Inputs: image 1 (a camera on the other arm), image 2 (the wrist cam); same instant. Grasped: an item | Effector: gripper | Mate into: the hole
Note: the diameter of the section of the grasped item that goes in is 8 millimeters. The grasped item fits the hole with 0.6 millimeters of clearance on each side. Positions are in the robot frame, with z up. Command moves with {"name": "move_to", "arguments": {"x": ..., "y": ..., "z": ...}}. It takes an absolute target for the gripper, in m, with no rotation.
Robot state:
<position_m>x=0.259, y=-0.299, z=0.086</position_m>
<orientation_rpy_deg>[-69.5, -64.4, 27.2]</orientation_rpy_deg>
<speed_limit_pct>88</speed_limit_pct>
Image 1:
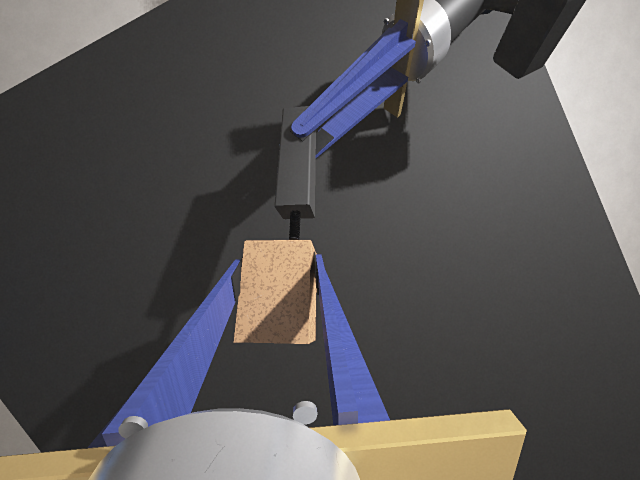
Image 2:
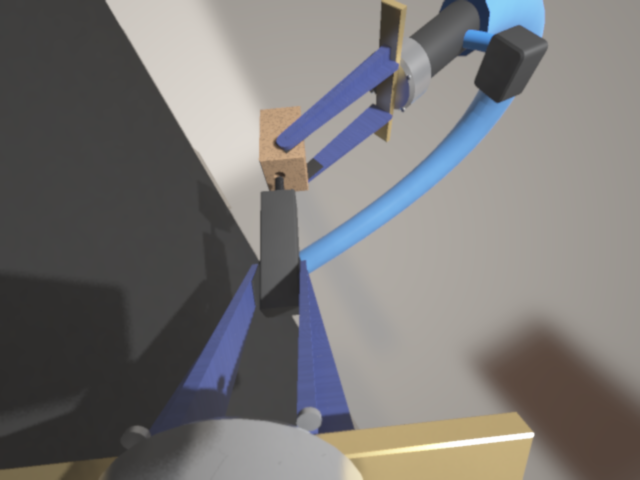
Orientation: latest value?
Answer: [-69.5, -64.4, 27.2]
